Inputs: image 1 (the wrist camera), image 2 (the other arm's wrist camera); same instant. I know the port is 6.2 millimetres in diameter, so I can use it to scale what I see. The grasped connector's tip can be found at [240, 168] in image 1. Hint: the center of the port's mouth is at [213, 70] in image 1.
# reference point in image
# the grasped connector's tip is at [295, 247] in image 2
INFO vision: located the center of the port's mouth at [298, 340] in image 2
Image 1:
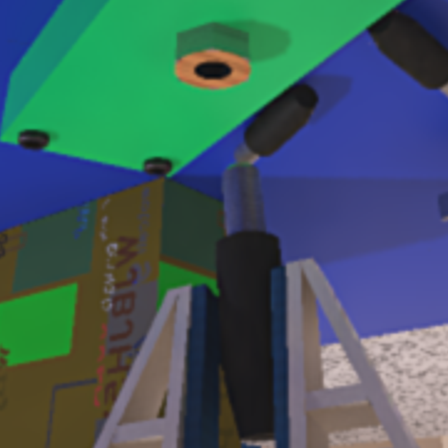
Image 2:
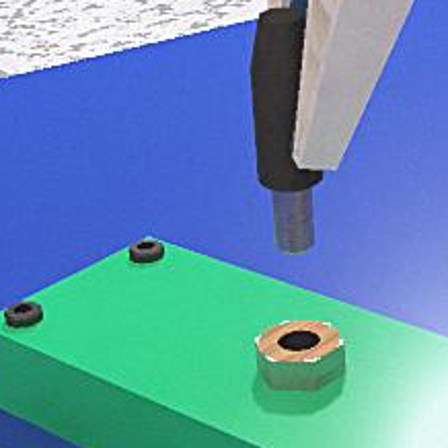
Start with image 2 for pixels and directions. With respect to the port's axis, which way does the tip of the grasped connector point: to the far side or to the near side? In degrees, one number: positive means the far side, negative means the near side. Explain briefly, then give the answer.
If it were straight, the grasped connector would be seen about 64° from end-on
It's seen about 60° from end-on
Its rear end leans 64 - 60 = 4° to the near side, so its tip points to the far side
So: 4
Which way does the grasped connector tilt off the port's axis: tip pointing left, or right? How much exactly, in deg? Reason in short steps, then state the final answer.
Tip at [295, 247]
30 mm back along its center line: [282, 44]
If it were straight, that would be at [276, 38]
The difference has a component of 5.2 px right
At about 7.78 px/mm, that's 5.2 / 7.78 = 0.7 mm
Its rear end leans asin(0.7 / 30) = 1° that way, so its tip points left
So: 1° left
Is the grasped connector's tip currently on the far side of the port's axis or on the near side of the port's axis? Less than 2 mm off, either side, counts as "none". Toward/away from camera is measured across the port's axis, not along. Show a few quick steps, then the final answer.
Image 2: tip at [295, 247], port at [298, 340]
Image 1: tip at [240, 168], port at [213, 70]
Let g be the gap along the axis, d the offset away from image 2's camera, and s the offset to the right in image 2
s ≈ 0.6 mm
In image 2 it looks 12.8 mm out along the axis: 0.87 g + 0.49 d = 12.8
In image 1 it looks 4.2 mm across the axis (right is positive): -0.96 d - 0.27 s = 4.2
Solving: g = 17.3 mm, d = -4.5 mm
So: near side
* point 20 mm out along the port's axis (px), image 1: [211, 191]
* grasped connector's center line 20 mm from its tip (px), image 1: [253, 312]
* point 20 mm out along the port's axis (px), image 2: [287, 215]
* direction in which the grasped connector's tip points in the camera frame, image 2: [0.06, 0.87, 0.50]
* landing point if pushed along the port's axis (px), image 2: [304, 355]
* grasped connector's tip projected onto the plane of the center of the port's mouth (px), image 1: [239, 64]
